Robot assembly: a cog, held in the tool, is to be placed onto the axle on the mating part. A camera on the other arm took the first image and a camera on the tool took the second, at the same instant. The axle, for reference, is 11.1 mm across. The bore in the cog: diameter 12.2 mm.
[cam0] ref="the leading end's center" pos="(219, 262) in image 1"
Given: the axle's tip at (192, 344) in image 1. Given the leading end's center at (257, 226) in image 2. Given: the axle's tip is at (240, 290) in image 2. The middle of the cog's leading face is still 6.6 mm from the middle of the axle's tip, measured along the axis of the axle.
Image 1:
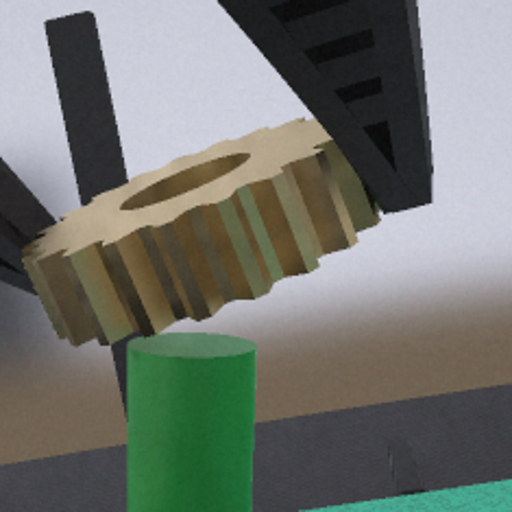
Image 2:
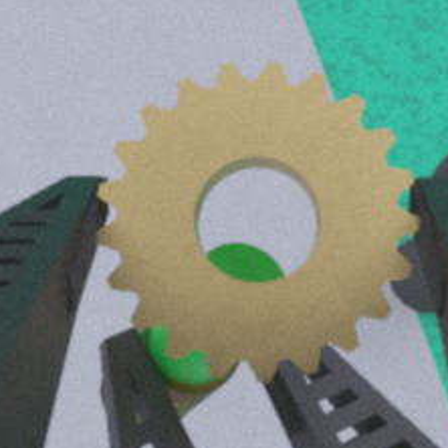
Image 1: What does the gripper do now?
Swing the cog's rear end 23 degrees right and 7 degrees away from the camera, pivoting on its leading end. Move the cog 2 mm left and 4 mm towards the camera. Then slide it straight on.
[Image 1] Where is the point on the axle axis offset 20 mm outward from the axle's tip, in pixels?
(196, 108)
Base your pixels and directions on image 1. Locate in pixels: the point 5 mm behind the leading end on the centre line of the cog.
(197, 210)
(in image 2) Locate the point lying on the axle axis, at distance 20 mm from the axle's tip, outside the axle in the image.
(303, 224)
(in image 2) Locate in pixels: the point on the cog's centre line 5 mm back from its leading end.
(257, 222)
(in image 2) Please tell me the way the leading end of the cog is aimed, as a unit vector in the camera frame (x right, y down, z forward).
[-0.01, 0.15, 0.99]
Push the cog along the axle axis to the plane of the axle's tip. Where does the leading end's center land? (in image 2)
(239, 247)
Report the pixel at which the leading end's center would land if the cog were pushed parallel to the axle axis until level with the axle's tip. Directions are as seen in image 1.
(217, 335)
